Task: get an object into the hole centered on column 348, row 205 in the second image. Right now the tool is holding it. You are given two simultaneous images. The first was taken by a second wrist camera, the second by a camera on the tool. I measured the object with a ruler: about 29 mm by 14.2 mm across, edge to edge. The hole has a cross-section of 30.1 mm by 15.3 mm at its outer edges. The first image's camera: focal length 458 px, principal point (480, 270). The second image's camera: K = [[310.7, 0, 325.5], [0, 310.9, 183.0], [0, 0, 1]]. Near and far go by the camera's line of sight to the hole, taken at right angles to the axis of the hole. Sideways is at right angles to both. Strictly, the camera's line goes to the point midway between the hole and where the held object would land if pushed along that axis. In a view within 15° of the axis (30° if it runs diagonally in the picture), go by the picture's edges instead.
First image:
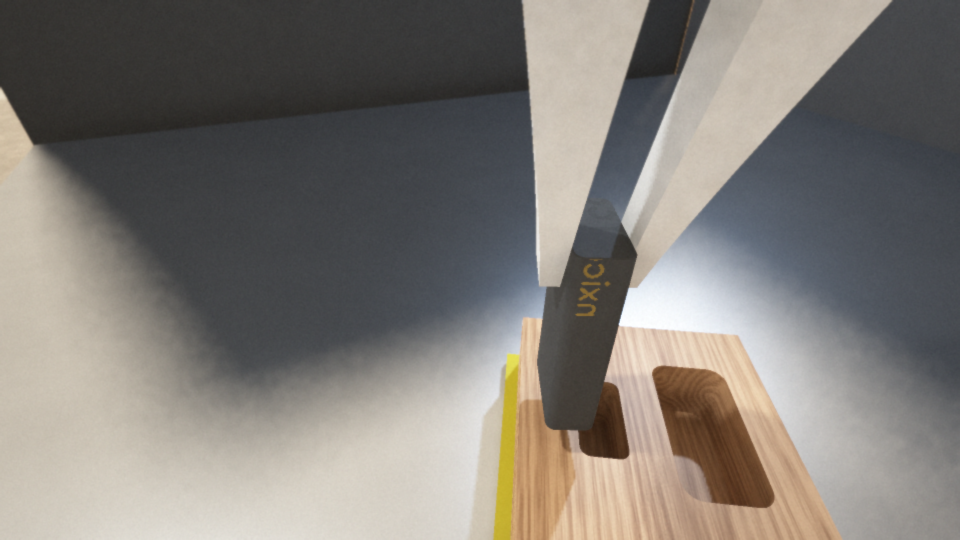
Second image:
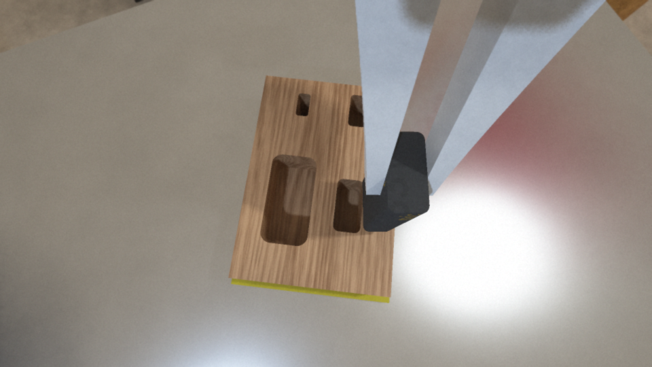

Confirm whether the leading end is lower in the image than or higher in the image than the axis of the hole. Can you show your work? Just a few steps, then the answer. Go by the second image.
Leading end at (376, 204), hole at (348, 205)
Gap along the axis ≈ 11.0 mm
Pushed straight in, it lands at (372, 207)
Its miss has a component of 2.3 px down in the image
Scale that way ≈ 1.76 px/mm
Offset = 2.3 / 1.76 = 1.3 mm
=> lower
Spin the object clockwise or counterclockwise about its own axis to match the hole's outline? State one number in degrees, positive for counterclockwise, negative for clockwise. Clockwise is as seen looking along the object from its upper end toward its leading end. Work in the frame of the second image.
-6
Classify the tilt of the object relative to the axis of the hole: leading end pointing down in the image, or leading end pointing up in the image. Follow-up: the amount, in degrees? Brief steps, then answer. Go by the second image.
Leading end at (376, 204)
50 mm back along its center line: (399, 179)
If it were straight, that would be at (399, 179)
The difference has a component of 0.0 px down in the image
At about 2.6 px/mm, that's 0.0 / 2.6 = 0.0 mm
Its upper end leans asin(0.0 / 50) = 0° that way
=> 0°
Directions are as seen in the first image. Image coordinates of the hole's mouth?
(600, 416)
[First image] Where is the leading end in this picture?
(562, 391)
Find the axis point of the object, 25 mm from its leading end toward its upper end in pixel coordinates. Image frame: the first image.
(573, 333)
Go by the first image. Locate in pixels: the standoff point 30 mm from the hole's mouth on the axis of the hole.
(617, 351)
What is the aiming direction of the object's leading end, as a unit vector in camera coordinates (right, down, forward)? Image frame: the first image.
[-0.02, 0.81, 0.58]
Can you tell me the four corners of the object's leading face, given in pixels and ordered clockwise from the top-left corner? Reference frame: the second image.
(362, 177), (388, 177), (390, 232), (363, 231)
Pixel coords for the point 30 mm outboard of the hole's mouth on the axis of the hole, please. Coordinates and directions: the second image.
(354, 193)
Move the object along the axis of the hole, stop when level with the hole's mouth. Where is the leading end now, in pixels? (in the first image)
(558, 413)
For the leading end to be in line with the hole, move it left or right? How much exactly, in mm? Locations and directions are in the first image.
13.1 mm right
